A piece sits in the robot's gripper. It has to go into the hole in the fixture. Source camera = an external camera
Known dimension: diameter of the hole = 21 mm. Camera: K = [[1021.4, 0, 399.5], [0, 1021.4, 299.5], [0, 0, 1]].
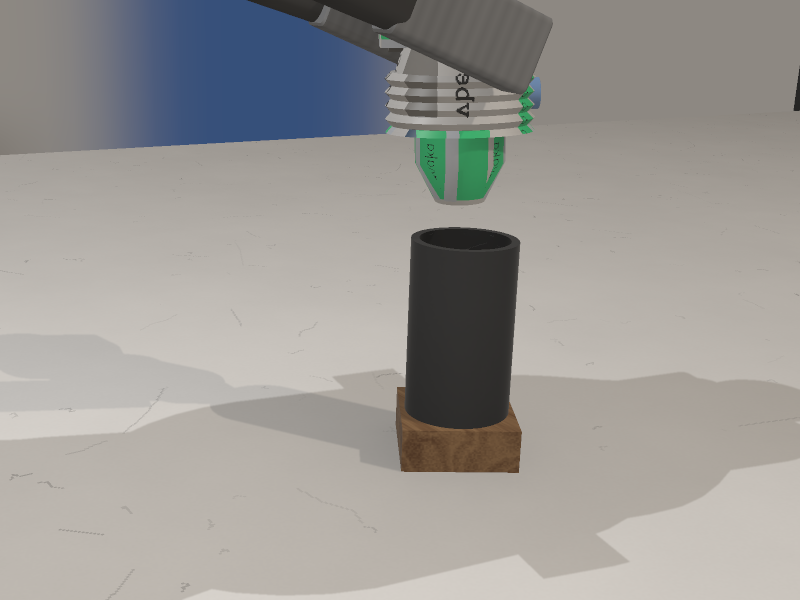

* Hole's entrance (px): (465, 238)
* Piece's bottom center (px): (459, 200)
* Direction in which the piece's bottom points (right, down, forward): [0.01, 0.95, 0.30]
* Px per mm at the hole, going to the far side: 1.0
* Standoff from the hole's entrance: 0.0088 m
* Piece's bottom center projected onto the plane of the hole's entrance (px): (457, 238)

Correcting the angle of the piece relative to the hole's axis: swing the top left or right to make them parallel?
Right

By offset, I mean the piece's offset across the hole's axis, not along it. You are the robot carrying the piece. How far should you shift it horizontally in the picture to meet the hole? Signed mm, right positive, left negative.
+1.8 mm
